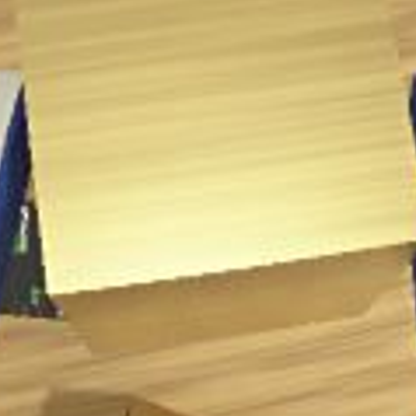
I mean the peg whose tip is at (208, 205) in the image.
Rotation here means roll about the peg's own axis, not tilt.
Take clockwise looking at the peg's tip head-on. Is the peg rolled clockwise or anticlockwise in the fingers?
Clockwise
